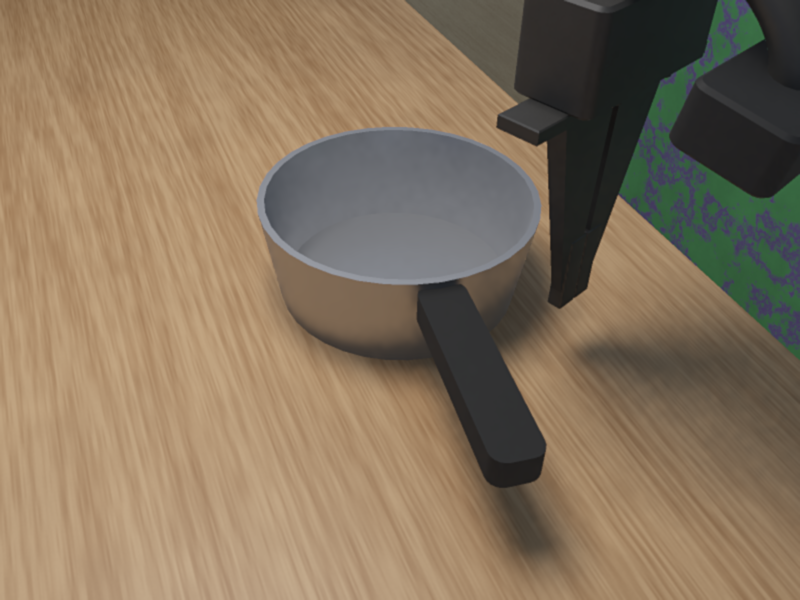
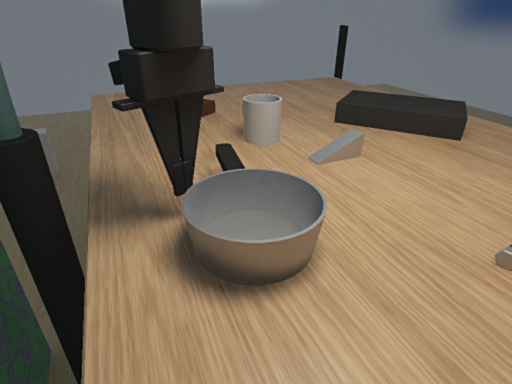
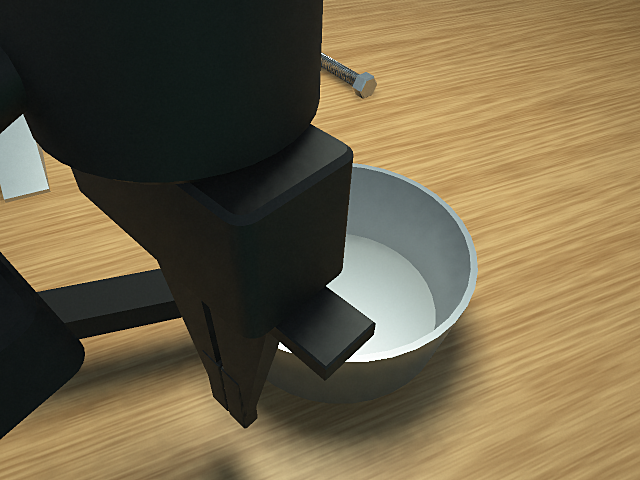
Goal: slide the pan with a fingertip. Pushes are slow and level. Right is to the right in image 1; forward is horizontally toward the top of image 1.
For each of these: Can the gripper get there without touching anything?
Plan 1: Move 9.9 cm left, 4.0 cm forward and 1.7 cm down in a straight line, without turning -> No
